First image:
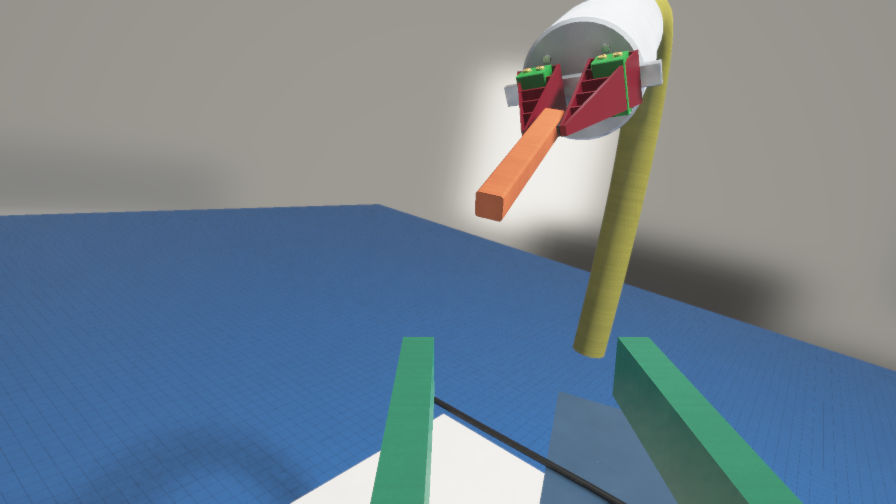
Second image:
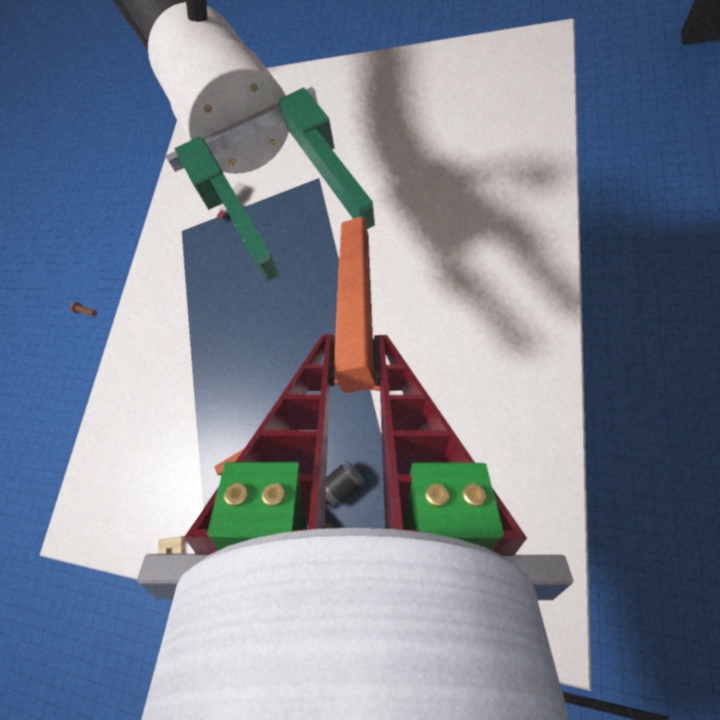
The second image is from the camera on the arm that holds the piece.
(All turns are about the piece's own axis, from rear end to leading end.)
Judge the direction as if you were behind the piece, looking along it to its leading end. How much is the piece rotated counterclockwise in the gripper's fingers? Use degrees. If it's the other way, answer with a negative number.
17
